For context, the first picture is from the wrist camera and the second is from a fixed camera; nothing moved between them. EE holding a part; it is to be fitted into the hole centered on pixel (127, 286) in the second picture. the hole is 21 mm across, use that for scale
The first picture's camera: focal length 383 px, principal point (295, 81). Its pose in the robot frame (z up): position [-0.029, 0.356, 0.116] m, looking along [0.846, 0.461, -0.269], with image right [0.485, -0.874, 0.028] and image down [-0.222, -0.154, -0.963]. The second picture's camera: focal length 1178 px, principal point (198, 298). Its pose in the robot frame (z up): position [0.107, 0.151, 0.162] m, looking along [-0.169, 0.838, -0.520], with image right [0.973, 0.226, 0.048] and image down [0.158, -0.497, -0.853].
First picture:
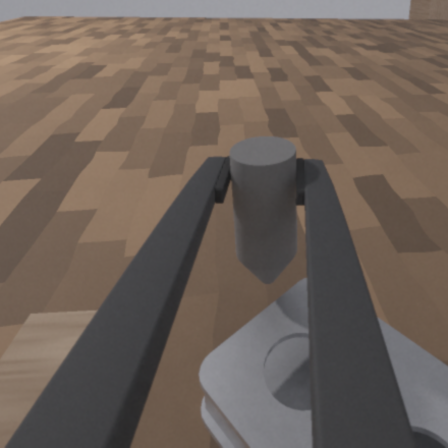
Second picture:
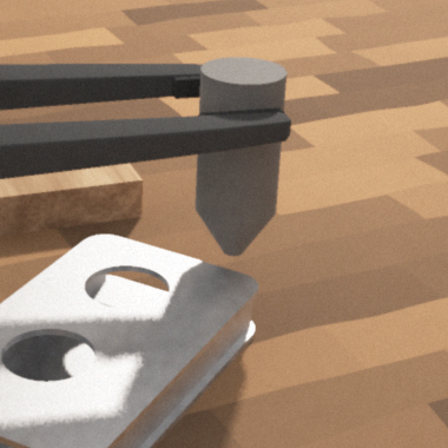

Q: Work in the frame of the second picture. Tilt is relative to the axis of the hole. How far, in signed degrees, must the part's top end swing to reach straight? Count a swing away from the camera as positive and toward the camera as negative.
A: -2°

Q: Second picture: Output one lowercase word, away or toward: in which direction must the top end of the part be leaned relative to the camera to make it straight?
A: toward

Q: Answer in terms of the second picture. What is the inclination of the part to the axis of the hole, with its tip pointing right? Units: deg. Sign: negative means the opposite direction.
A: 1

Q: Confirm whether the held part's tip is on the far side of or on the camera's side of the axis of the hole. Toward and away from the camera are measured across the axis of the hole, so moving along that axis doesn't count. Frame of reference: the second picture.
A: far side

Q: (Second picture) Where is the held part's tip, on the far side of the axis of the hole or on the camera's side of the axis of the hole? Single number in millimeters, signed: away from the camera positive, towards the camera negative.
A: 20

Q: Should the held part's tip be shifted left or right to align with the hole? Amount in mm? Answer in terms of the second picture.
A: 26 mm left

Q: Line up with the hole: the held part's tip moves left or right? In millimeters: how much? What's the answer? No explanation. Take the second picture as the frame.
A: 26 mm left
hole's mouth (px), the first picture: (302, 367)
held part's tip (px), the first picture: (268, 278)
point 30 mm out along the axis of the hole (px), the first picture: (306, 275)
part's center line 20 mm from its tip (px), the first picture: (266, 228)
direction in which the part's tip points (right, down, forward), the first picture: [0.01, 0.96, 0.27]
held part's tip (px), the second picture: (233, 251)
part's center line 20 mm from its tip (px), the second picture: (237, 180)
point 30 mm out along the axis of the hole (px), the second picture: (129, 175)
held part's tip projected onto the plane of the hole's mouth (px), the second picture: (232, 252)
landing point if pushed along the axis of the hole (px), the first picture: (268, 279)

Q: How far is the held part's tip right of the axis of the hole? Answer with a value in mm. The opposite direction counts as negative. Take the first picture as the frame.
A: -11

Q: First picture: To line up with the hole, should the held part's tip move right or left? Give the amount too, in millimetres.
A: 11 mm right
